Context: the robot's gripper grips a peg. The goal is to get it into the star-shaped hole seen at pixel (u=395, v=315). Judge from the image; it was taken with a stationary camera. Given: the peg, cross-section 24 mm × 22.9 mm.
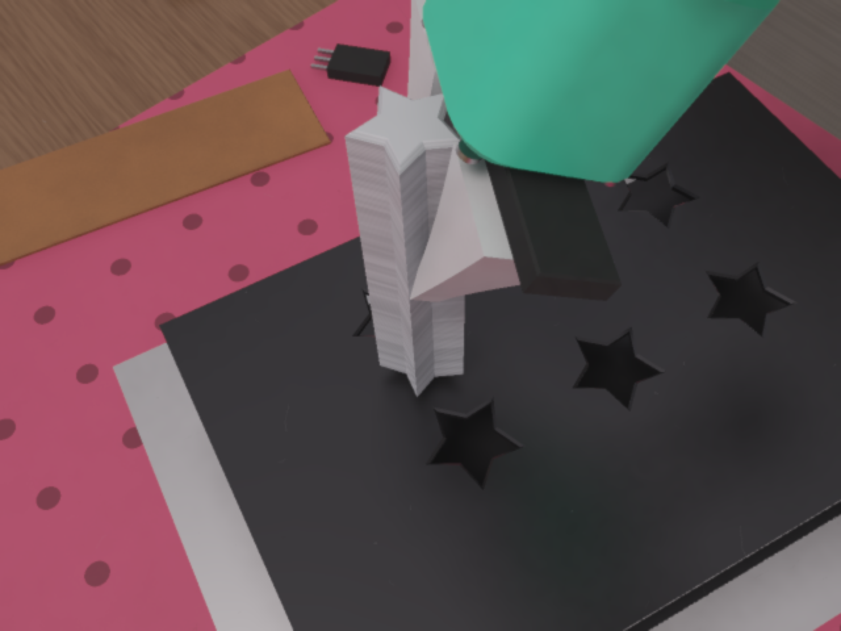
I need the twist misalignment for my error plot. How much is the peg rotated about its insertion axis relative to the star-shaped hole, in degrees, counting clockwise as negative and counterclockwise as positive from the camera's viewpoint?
-18°
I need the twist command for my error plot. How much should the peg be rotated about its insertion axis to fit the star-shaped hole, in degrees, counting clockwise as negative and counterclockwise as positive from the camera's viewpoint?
18°
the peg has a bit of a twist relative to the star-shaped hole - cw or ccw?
cw
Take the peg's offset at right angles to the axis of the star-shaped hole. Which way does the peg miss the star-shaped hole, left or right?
right
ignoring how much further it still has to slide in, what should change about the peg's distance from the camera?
make it farther
